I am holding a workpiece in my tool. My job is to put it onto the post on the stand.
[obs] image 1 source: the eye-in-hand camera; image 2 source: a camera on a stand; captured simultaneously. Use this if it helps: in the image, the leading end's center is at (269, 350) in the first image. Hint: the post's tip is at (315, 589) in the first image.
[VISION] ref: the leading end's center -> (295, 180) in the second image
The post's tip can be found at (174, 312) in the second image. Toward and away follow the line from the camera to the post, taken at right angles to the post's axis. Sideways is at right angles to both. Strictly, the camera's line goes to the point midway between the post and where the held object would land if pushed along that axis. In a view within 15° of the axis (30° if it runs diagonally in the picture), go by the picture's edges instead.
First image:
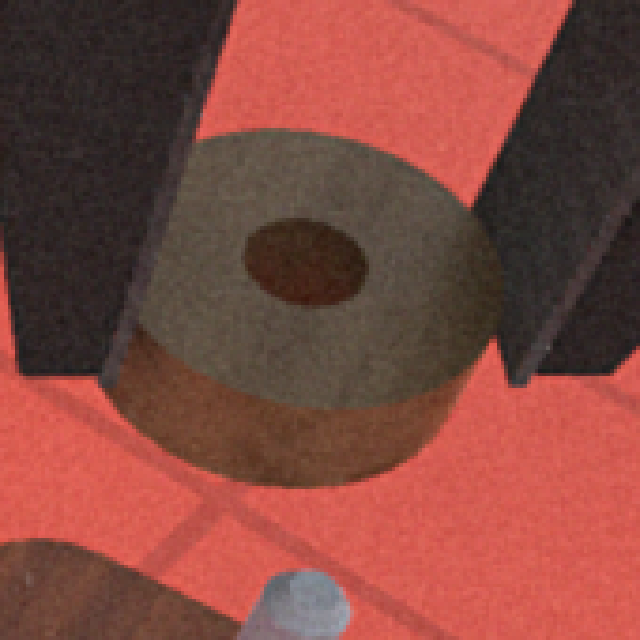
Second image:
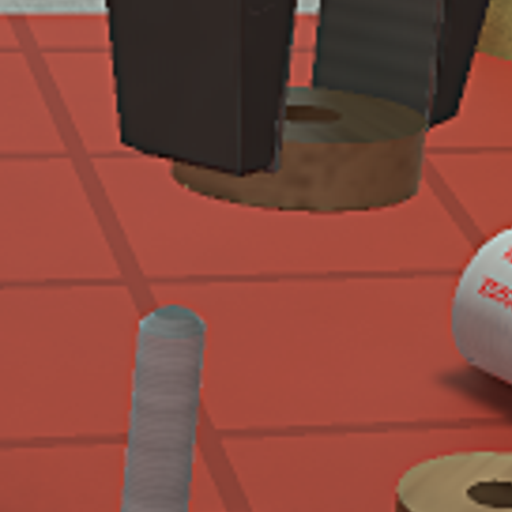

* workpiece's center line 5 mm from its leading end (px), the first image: (294, 288)
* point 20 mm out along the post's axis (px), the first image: (447, 364)
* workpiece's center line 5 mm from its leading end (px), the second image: (300, 133)
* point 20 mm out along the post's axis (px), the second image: (192, 126)
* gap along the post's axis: 14.2 mm
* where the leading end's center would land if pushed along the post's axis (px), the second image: (282, 311)
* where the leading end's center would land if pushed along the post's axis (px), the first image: (194, 507)
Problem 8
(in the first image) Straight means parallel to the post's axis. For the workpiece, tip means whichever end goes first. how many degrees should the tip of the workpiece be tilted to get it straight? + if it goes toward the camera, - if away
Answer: +5°
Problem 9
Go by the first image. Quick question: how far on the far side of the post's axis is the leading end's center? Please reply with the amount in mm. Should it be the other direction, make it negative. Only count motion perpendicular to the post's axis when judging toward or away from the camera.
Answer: 2.8
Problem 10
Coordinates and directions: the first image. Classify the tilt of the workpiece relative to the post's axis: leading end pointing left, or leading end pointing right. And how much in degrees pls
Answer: right, 3°
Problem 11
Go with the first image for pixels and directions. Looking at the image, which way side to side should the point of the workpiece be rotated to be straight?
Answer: Left
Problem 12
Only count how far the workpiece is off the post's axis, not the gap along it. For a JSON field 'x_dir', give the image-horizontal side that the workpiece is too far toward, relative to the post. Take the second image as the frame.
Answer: right
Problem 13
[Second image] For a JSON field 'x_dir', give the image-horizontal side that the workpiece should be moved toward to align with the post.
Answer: left
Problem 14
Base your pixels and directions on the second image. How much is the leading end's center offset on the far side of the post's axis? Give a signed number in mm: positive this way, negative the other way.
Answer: 2.0
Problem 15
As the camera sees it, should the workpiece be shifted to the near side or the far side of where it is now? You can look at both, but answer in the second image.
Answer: the near side
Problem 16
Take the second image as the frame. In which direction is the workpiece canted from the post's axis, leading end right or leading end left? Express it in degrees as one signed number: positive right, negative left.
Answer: 0
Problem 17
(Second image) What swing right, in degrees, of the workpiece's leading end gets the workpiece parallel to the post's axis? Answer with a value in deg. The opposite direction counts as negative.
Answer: 0
